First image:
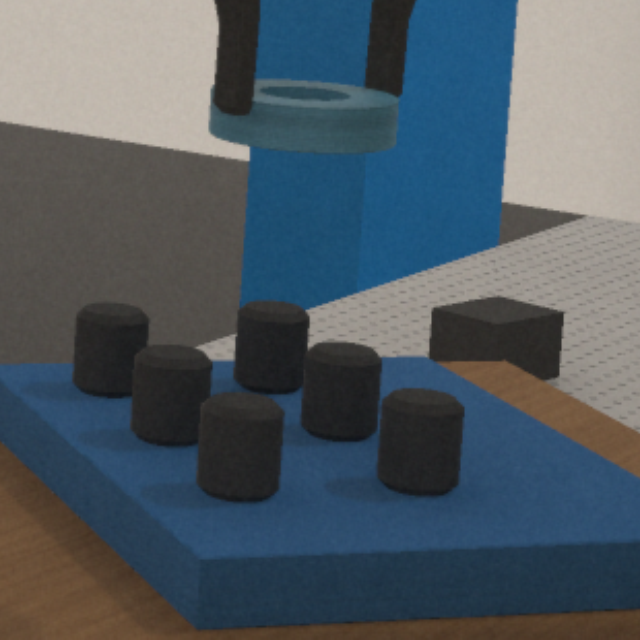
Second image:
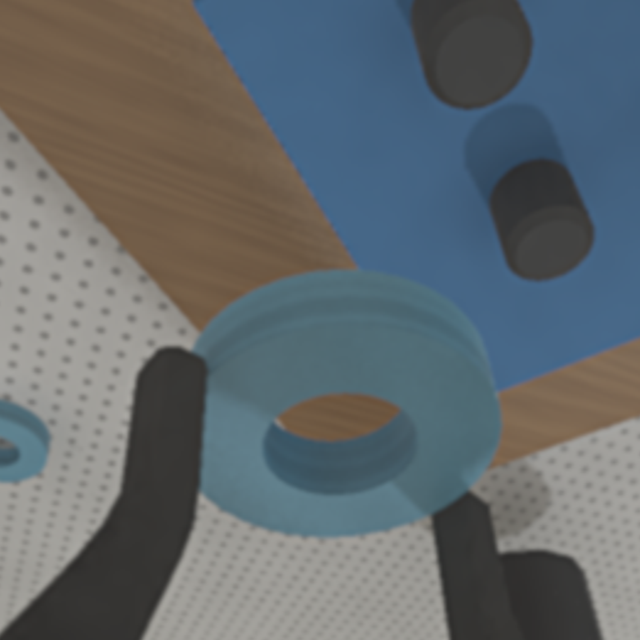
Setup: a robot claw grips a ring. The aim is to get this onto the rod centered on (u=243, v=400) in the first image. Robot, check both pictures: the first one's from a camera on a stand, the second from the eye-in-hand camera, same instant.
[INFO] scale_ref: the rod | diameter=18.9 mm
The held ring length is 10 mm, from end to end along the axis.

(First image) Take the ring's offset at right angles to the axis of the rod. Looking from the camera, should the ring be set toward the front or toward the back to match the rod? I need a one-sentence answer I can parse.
It should be set toward the back.
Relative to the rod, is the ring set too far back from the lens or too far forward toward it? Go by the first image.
Too far forward toward the lens, 29 mm.
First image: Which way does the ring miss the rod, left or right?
right
